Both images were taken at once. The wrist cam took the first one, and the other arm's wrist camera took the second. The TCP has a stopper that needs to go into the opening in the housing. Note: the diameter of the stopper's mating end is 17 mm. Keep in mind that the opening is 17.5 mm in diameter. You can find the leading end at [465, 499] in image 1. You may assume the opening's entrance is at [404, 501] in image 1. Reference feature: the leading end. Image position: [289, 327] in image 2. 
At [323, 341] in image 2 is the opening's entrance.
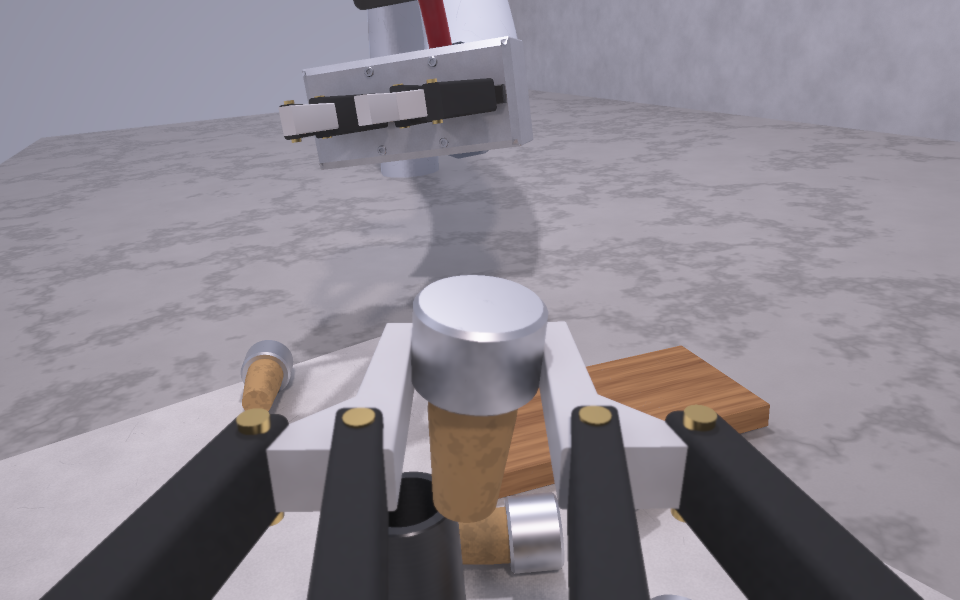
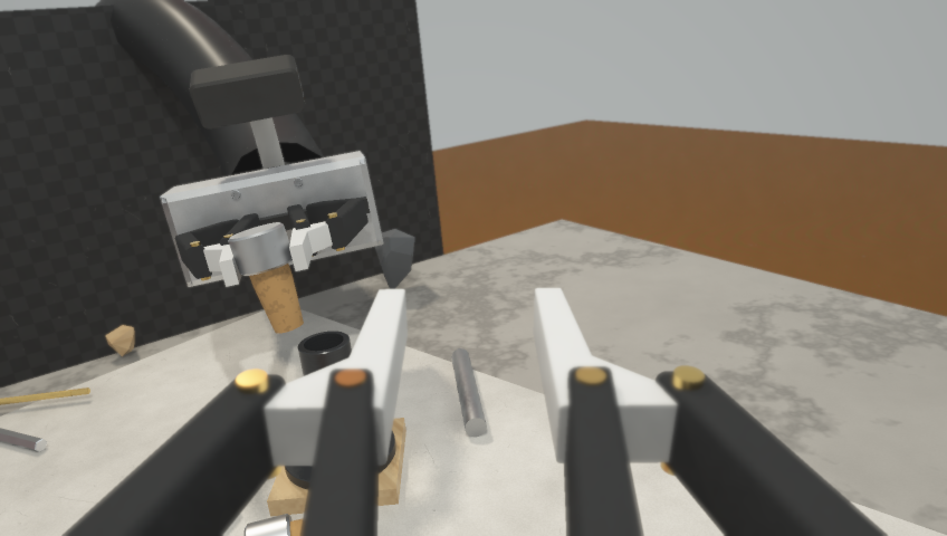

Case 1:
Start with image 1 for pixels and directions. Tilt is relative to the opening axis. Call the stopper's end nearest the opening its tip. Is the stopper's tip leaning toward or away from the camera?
It's leaning away from the camera.
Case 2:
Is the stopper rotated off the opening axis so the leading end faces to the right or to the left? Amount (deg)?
left, 7.2 degrees
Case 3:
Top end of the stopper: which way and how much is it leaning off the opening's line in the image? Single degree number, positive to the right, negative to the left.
7.2°
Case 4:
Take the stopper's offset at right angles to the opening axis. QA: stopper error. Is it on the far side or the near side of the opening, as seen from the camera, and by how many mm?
Near side, 10.5 mm
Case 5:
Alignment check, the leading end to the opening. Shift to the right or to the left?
left
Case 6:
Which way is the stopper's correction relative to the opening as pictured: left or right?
Left
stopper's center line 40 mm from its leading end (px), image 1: [478, 329]
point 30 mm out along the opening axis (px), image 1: [388, 379]
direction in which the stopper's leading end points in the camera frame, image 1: [-0.07, 0.89, 0.46]
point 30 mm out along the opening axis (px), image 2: [312, 278]
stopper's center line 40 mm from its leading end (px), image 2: [259, 242]
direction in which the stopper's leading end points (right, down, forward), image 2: [0.25, 0.93, 0.26]
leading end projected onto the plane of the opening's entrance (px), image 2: [291, 339]
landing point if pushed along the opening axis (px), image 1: [467, 523]
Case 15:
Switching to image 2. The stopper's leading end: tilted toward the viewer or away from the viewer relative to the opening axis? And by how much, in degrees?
toward, 6.6 degrees
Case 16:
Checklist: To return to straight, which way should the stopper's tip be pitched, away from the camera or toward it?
The tip should be pitched 6.6° away from the camera.
